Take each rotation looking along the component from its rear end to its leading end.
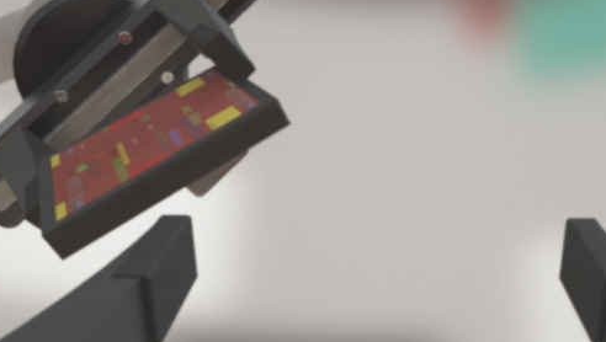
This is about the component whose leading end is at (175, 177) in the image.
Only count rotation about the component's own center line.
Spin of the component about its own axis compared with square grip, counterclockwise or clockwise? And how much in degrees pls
15° counterclockwise
